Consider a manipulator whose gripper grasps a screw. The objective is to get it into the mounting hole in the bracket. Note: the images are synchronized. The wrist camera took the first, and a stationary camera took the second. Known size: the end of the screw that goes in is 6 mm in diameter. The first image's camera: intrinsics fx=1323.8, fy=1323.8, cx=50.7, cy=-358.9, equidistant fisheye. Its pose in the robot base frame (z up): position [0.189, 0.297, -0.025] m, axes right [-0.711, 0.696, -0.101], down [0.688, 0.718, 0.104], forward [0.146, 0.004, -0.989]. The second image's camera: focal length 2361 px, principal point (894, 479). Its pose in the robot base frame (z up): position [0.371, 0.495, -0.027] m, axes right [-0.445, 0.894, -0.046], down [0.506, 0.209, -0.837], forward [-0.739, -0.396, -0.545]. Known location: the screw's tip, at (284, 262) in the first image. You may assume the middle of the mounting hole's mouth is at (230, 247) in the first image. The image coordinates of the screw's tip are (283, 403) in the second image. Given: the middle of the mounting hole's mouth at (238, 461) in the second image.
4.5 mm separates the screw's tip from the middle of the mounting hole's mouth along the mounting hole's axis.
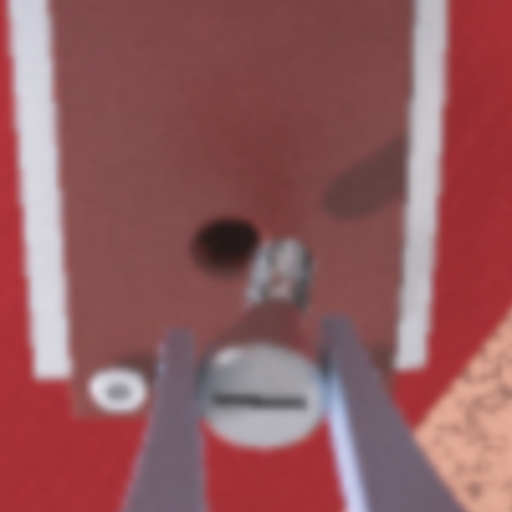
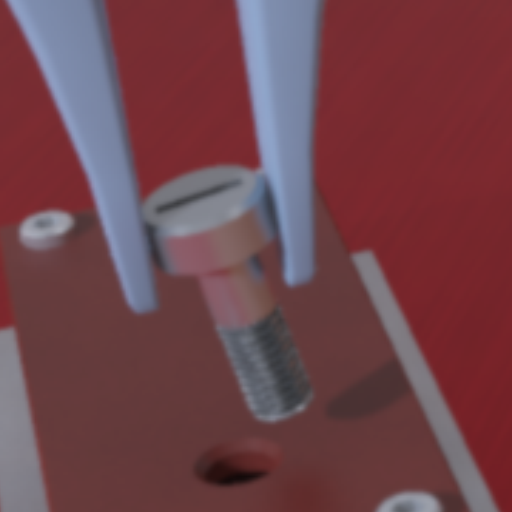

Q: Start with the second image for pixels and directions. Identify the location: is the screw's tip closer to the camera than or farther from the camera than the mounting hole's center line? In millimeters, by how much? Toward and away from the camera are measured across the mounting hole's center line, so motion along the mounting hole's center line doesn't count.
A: 1.1 mm farther
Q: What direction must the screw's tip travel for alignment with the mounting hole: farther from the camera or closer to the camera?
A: closer
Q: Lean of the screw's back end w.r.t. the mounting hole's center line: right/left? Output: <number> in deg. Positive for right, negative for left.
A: -8
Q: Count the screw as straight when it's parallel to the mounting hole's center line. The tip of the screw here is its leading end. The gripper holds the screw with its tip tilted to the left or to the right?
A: The tip is tilted to the right.
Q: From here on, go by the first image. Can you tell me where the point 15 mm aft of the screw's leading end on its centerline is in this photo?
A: (268, 351)
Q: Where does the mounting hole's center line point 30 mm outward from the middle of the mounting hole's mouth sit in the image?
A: (237, 434)
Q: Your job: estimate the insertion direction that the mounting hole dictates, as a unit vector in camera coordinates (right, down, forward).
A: [0.10, -0.10, 0.99]
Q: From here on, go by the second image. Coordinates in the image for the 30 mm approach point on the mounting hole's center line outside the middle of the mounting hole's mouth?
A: (169, 167)
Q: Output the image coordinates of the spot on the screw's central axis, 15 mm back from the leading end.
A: (227, 267)
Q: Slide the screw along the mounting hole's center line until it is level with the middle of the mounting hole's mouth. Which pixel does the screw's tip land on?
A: (292, 444)
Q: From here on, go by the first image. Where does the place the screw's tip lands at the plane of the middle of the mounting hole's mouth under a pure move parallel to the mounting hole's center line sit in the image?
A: (282, 239)
